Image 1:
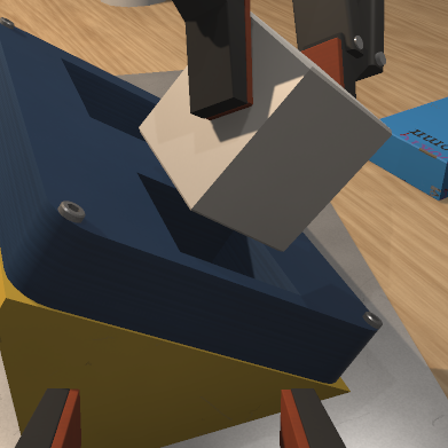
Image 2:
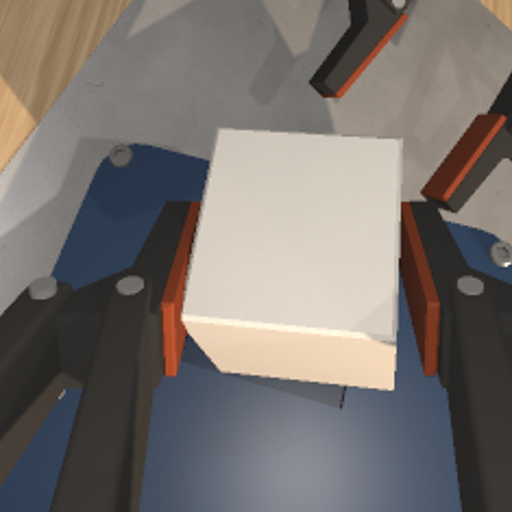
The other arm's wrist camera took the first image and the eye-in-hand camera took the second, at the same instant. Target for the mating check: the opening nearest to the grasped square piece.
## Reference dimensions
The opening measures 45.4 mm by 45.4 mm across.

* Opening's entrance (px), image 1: (216,231)
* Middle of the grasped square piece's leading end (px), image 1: (209,191)
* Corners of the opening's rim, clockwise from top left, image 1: (136,172), (243,216), (301,295), (180,252)
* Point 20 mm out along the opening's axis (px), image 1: (251,179)
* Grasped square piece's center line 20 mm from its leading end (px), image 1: (252,140)
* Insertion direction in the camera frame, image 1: [-0.52, 0.80, 0.30]
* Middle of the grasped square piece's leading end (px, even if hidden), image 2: (314,292)
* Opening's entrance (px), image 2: (277,289)
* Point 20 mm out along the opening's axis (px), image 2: (274,271)
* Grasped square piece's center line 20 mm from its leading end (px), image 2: (308,266)
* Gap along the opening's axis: 11.1 mm
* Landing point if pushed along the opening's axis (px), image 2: (314,301)
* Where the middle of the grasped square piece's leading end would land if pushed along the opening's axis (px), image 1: (189,220)

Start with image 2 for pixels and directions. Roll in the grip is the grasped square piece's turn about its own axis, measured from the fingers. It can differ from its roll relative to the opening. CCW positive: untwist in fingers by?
+6.5°

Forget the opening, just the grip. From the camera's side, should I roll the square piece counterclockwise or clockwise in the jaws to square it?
counterclockwise

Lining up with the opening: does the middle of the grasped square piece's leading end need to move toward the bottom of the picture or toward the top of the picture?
Up

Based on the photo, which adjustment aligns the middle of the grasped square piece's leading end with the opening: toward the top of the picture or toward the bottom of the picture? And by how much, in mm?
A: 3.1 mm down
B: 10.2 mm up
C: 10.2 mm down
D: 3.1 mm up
D

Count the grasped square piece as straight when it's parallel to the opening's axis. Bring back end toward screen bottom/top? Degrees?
Toward screen bottom, 4.5°

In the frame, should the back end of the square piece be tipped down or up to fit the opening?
down

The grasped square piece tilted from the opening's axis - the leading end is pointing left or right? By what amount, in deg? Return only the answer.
5.1° right

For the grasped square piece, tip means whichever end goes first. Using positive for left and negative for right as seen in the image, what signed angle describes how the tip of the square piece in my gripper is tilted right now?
-5.1°

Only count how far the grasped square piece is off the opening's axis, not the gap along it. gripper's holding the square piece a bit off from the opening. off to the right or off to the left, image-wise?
to the right

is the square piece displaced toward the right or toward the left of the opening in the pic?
toward the right

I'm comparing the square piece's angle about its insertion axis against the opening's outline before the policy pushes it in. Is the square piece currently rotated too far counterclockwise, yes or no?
Yes.

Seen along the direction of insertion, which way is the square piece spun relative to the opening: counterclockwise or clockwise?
It's spun counterclockwise.

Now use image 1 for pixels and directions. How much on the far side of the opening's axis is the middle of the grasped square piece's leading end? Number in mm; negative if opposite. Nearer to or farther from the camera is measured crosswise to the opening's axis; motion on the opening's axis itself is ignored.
-5.4
